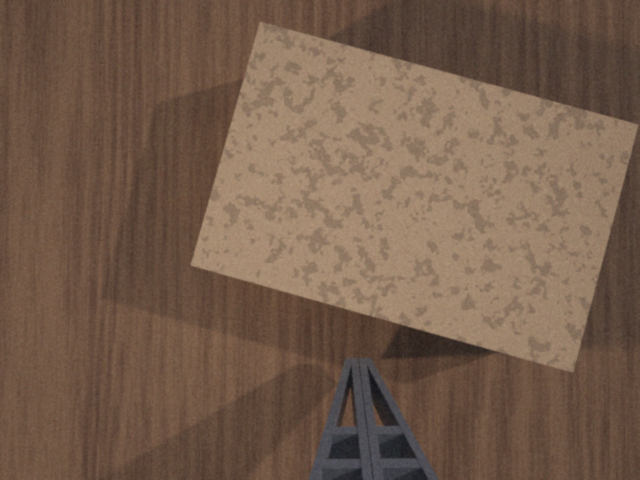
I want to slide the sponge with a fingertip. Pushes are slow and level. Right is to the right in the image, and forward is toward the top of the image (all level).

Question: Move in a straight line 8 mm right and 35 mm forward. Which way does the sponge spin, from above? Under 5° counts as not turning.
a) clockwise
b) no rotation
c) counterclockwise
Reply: b
